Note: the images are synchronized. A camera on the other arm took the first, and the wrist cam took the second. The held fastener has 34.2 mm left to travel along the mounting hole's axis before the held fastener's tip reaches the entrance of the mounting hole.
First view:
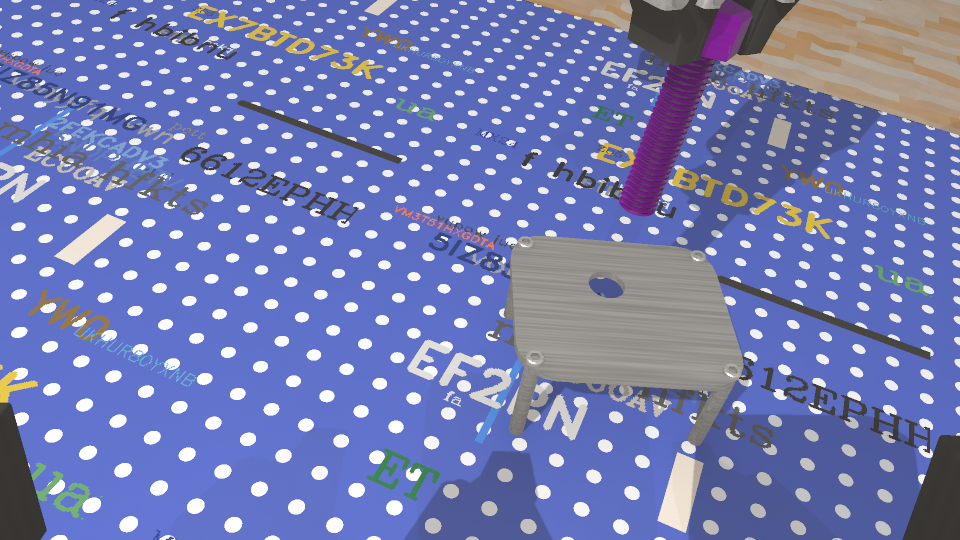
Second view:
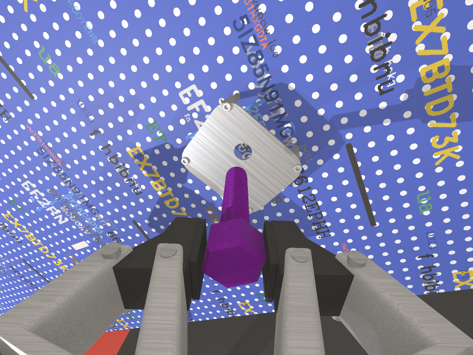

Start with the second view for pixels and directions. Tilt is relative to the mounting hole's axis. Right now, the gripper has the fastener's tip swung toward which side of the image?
Left
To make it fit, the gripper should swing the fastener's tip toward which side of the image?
Right
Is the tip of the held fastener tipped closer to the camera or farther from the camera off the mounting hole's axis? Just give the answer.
farther
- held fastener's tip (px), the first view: [636, 206]
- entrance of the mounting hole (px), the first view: [606, 284]
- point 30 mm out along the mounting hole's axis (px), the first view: [628, 218]
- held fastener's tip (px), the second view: [236, 175]
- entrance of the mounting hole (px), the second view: [242, 151]
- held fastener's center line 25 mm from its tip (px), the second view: [235, 199]
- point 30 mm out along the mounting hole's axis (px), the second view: [234, 171]
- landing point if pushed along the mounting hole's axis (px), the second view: [245, 152]
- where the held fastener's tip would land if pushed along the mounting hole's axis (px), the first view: [610, 283]
